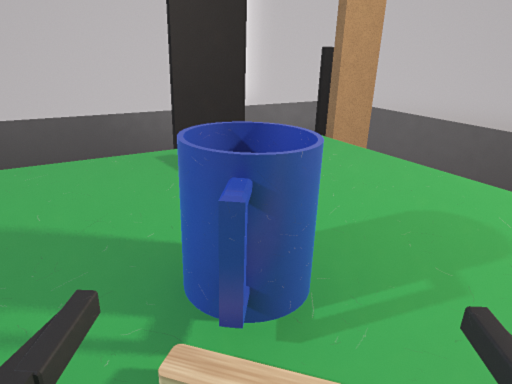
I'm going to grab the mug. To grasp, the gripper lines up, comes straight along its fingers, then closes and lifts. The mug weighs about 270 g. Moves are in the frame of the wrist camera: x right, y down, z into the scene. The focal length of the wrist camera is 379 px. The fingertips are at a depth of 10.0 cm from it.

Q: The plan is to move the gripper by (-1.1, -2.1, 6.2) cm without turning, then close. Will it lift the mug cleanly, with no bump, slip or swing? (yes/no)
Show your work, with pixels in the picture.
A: Open fingertips: (132, 211) and (355, 219)
Their height above the table: 8.4 cm
Way in: clear.
Between the pads: nothing. They close 0.5 cm short of it.
Answer: no

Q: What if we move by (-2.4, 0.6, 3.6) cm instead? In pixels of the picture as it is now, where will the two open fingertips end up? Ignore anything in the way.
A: (75, 287) and (341, 299)

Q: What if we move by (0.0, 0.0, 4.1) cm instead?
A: (145, 269) and (401, 280)
